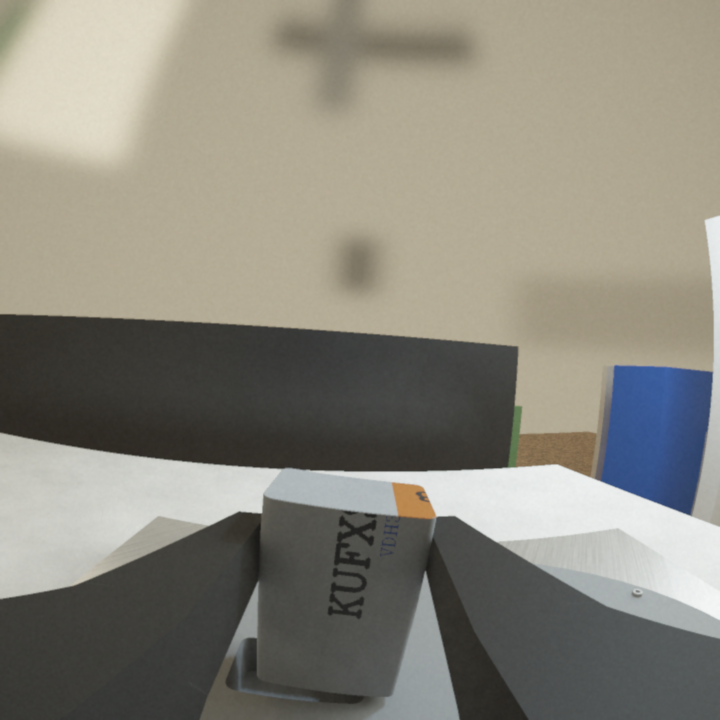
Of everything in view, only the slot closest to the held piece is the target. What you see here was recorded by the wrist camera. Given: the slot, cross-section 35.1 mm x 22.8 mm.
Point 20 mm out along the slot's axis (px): [296, 616]
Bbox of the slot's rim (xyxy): [222, 635, 364, 704]

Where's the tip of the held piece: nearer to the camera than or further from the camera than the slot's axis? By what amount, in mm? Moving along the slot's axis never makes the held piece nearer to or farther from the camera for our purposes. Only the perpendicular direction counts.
Nearer, 0.9 mm

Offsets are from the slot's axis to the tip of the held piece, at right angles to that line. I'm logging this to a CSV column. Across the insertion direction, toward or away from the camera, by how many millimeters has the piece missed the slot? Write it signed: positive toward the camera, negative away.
0.9
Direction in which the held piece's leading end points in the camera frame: [-0.12, 0.99, -0.01]
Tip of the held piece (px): [328, 664]

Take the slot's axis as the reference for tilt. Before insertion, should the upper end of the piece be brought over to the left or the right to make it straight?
left

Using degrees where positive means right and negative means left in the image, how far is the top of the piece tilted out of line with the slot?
3.5°
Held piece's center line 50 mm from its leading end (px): [350, 496]
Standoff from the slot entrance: 3.9 mm

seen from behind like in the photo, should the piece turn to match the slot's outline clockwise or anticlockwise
anticlockwise
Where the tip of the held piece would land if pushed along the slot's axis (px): [328, 673]
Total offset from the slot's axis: 8.1 mm
